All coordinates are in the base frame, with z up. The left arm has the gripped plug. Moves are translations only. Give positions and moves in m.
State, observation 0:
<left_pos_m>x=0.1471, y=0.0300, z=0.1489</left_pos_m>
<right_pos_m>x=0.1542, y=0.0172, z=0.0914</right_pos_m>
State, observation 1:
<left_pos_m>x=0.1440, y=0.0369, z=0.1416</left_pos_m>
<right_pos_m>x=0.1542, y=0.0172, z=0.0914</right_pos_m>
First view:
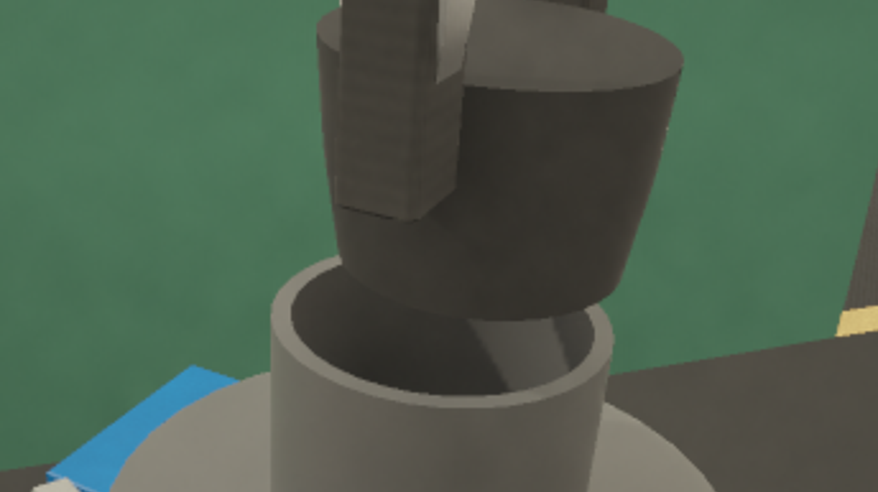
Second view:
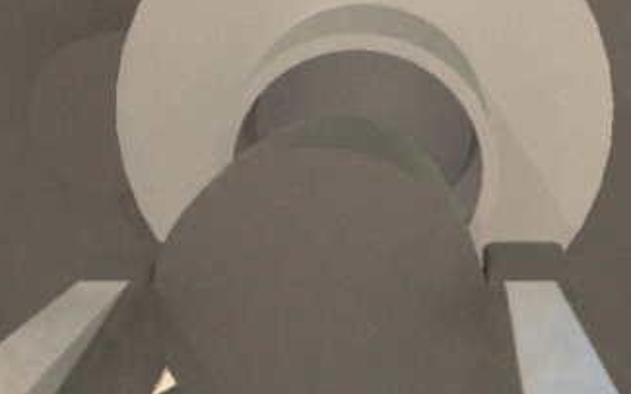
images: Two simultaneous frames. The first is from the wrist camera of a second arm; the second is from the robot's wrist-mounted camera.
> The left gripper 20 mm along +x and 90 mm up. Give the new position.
x=0.1640, y=0.0369, z=0.2316
